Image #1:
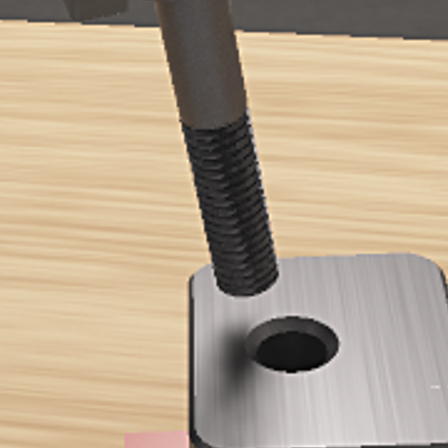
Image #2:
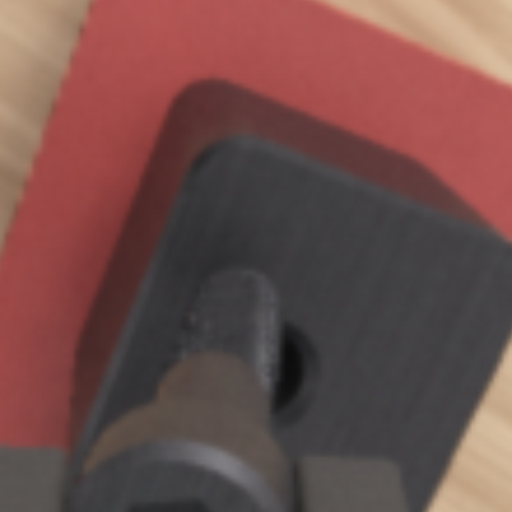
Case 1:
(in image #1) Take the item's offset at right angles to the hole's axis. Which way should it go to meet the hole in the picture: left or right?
Right
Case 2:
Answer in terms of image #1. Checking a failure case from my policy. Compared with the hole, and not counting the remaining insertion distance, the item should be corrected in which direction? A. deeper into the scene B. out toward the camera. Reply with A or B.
B
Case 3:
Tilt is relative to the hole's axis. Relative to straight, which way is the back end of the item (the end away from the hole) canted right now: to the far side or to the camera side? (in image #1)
Camera side
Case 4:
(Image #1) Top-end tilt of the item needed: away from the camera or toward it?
The top end needs tilting 3° away from the camera.
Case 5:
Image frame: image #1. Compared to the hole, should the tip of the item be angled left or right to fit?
Left.
